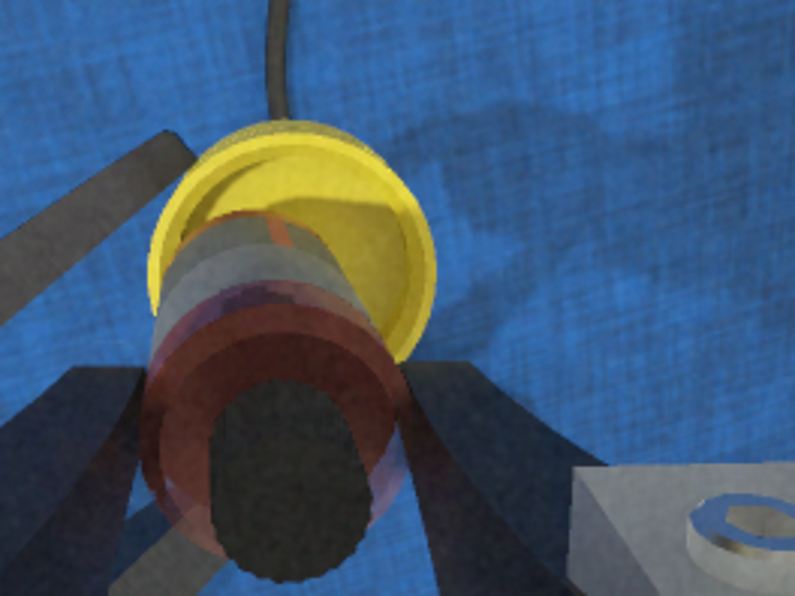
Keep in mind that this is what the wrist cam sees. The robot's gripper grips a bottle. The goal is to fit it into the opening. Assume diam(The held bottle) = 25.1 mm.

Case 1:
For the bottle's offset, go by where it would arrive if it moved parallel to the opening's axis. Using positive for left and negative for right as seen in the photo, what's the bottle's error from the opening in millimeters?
+5.9 mm

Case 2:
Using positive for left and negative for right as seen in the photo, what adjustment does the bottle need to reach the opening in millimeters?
-5.9 mm

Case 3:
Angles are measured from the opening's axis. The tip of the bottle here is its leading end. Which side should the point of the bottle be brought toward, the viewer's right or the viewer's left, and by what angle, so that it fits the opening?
The viewer's right, 4°

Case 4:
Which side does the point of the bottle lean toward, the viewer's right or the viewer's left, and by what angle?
The viewer's left, 4°

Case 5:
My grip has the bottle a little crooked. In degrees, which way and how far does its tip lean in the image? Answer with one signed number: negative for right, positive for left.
4°

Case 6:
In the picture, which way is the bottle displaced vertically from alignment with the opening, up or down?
Down

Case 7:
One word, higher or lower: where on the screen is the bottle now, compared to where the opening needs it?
lower
